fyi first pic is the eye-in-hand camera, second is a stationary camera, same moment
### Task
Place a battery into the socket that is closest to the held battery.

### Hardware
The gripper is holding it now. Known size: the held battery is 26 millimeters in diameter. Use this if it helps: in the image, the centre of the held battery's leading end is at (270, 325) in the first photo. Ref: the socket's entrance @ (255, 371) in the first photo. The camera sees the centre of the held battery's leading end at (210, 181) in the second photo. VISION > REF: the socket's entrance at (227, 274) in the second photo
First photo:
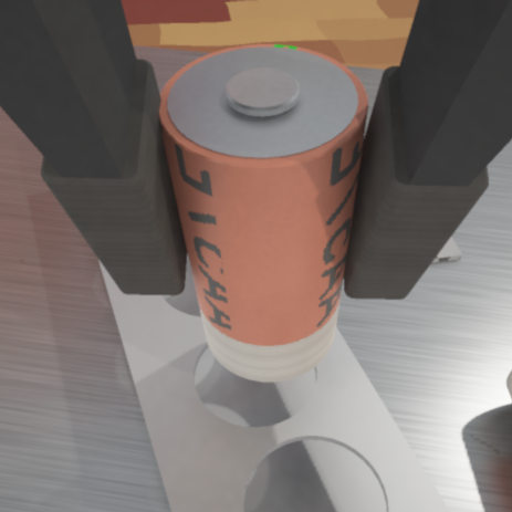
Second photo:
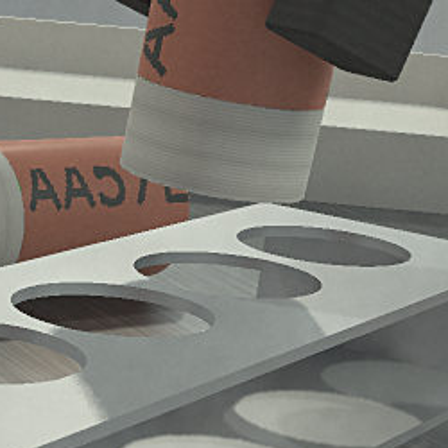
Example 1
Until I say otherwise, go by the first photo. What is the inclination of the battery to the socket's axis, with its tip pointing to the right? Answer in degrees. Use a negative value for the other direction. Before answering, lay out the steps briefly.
Tip at (270, 325)
50 mm back along its center line: (262, 96)
If it were straight, that would be at (278, 81)
The difference has a component of 15.2 px to the left
At about 7.99 px/mm, that's 15.2 / 7.99 = 1.9 mm
Its top leans asin(1.9 / 50) = 2° that way, so its tip points to the right
=> 2

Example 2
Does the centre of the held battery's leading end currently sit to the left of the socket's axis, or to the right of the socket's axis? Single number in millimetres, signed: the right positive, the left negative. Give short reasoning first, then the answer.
Tip at (270, 325), socket at (255, 371)
Gap along the axis ≈ 12.6 mm
Pushed straight in, it lands at (269, 361)
Its miss has a component of 13.5 px to the right
Scale that way ≈ 4.6 px/mm
Offset = 13.5 / 4.6 = 2.9 mm
=> 2.9

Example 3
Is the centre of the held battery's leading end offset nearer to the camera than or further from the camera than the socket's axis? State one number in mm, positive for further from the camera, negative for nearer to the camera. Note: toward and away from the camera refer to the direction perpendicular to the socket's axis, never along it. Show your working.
The first photo: tip at (270, 325), socket at (255, 371)
The second photo: tip at (210, 181), socket at (227, 274)
Let g be the gap along the axis, d the offset away from the first photo's camera, and s the offset to the right in the first photo
s ≈ 2.9 mm
In the first photo it looks 9.2 mm out along the axis: 0.55 g + 0.83 d - 0.02 s = 9.2
In the second photo it looks 12.4 mm out along the axis: 0.97 g - 0.15 d + 0.17 s = 12.4
Solving: g = 12.7 mm, d = 2.7 mm
=> 2.7

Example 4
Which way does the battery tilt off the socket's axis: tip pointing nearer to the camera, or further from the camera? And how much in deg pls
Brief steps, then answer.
If it were straight, the battery would be seen about 38° from end-on
It's seen about 34° from end-on
Its top leans 38 - 34 = 4° nearer to the camera, so its tip points further from the camera
=> Further, 4 degrees

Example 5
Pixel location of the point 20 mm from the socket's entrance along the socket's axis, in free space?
(255, 312)

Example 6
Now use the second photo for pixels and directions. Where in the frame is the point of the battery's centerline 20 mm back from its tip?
(241, 37)

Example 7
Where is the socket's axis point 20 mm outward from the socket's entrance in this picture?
(246, 132)

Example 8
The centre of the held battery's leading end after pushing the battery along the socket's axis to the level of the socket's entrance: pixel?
(199, 270)
